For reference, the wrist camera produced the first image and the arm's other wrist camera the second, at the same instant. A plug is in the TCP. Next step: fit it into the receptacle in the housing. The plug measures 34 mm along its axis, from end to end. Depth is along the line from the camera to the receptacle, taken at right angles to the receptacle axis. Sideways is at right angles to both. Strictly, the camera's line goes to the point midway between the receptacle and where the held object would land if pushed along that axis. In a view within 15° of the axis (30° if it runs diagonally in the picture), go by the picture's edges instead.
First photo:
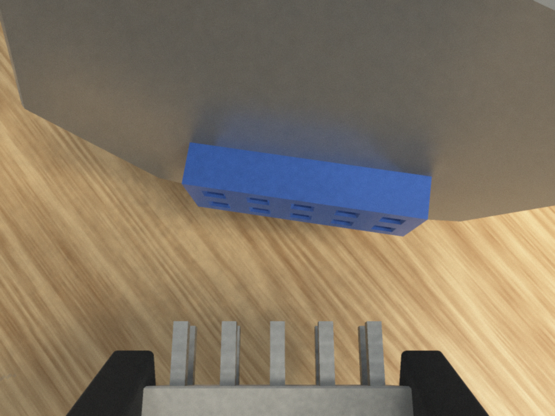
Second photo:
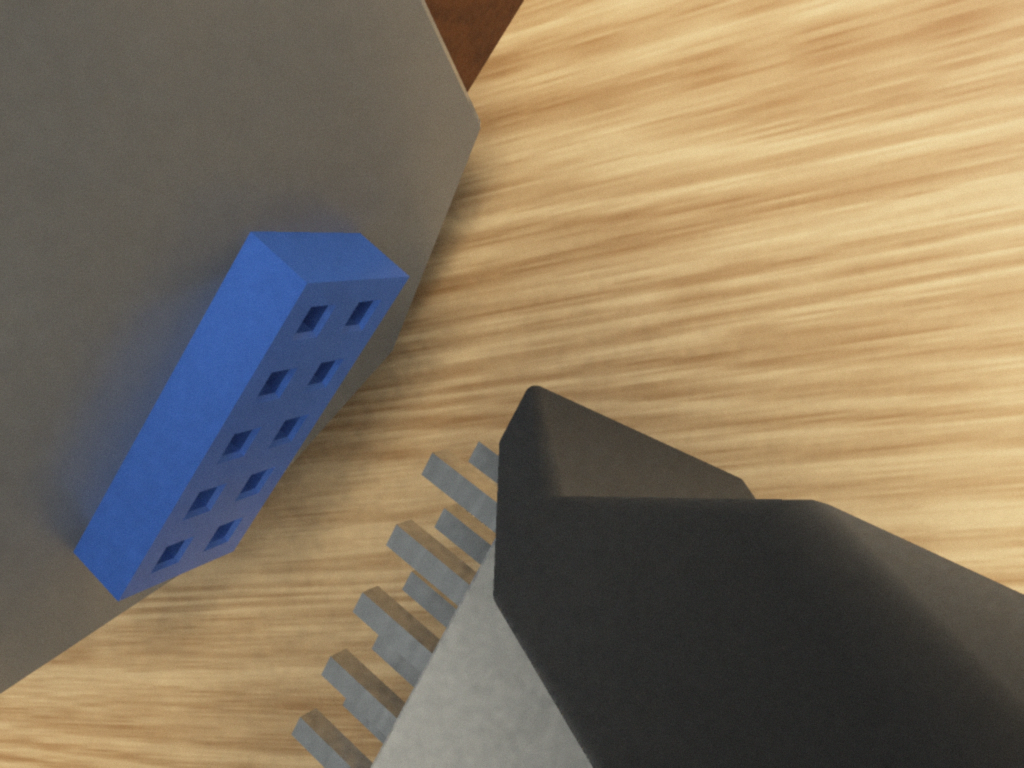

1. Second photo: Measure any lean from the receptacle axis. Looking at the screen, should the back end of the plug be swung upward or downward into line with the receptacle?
downward

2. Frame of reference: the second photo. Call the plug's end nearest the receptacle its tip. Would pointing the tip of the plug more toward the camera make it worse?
No

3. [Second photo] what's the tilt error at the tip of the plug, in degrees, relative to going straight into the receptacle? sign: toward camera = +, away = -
-10°

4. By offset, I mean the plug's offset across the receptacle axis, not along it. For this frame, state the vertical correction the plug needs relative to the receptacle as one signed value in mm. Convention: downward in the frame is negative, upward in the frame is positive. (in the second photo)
+1.8 mm

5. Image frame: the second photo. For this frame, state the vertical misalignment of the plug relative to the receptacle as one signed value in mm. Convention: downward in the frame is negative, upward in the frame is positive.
-1.8 mm

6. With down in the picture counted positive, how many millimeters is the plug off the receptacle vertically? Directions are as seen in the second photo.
1.8 mm
